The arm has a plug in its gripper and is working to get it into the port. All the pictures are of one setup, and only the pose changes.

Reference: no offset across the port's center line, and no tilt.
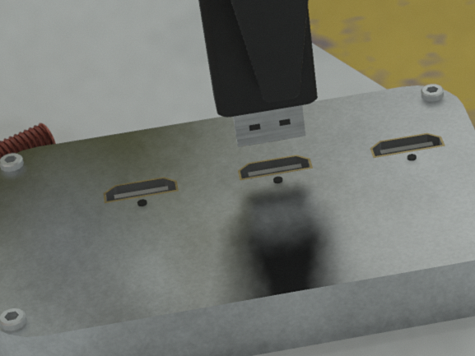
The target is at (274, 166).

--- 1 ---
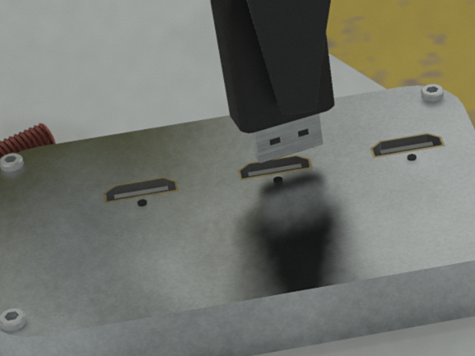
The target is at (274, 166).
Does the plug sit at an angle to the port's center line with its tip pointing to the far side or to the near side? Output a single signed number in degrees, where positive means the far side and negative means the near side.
-1.9

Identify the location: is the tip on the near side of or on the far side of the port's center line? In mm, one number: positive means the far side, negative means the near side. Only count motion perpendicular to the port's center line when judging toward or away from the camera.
0

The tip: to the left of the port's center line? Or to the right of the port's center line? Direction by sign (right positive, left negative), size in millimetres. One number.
3

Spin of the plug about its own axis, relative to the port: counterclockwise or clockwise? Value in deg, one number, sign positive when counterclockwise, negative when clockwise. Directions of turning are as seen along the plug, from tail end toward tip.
11.6

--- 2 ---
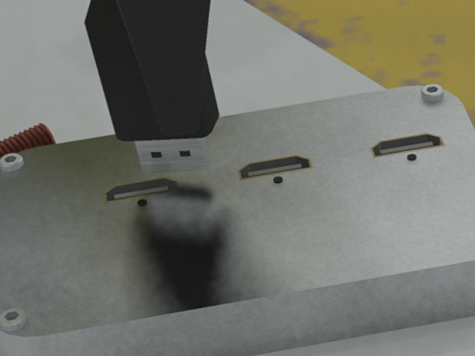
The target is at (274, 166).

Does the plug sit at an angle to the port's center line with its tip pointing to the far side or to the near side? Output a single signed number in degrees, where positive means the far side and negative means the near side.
-4.4

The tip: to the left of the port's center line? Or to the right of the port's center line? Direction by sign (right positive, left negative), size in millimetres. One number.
-20

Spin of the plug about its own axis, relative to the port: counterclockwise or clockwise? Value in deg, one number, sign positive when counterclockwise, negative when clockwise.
-19.9

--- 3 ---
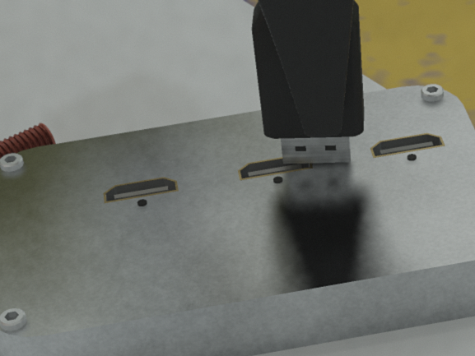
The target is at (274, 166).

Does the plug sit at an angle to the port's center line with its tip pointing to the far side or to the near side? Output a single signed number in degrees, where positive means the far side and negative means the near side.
6.9

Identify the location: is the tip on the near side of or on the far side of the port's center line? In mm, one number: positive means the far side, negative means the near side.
1

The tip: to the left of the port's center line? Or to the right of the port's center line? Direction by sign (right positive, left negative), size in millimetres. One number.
9

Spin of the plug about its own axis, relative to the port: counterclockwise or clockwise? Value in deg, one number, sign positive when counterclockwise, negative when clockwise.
-12.0
